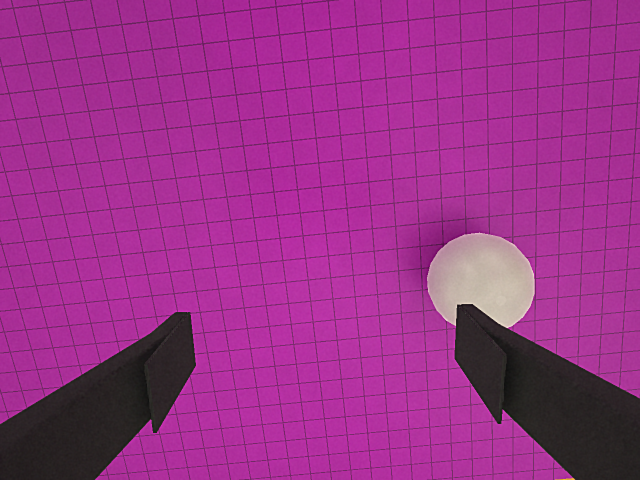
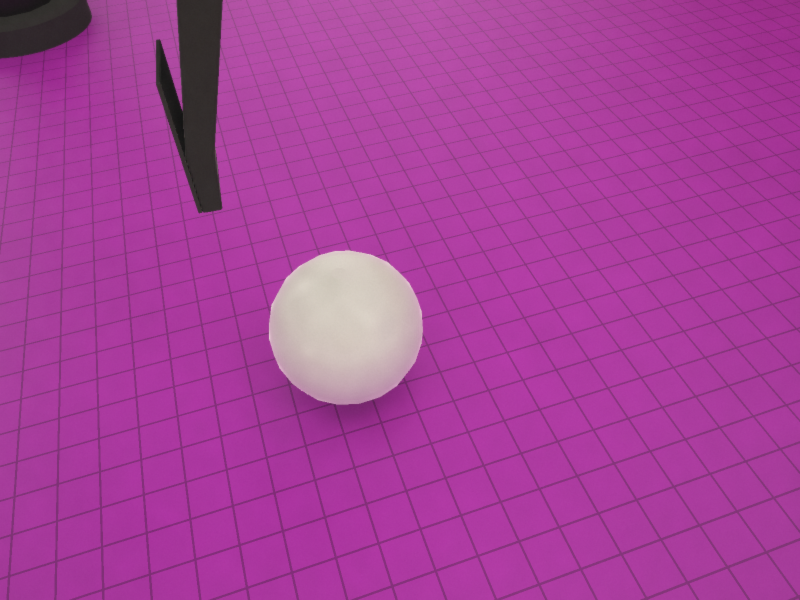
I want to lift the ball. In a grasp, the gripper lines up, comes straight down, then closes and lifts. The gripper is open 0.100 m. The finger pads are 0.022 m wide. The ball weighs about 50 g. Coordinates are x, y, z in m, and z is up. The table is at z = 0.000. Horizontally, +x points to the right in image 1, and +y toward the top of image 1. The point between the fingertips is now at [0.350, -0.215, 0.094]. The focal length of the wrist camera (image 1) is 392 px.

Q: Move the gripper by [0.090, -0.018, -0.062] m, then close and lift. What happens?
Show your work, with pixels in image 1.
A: Open fingertips: [396, 317] and [578, 312]
Their height above the table: 0.031 m
Way in: clear.
The fingers overlap it by 0.022 m from their tips.
Width at the pads: 0.050 m
Once gripped, the pads press on it about 15° from head-on.
Weight: about 50 g
Center of mass: [478, 282], 0.016 m horizontally from the middle of where it's gripped
The pads can hold that.
Answer: It's held firmly, and lifts cleanly.

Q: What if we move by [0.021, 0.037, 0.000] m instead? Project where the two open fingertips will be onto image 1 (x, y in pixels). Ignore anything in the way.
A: [245, 245] and [521, 237]

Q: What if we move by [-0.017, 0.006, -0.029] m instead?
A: [174, 296] and [396, 290]

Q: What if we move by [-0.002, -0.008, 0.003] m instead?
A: [188, 362] and [451, 355]

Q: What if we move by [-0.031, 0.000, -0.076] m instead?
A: [181, 277] and [356, 272]

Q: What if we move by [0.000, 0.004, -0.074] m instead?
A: [234, 273] and [411, 268]

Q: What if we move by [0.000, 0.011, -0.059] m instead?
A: [227, 267] and [418, 261]

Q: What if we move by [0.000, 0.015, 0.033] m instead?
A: [154, 345] and [498, 336]
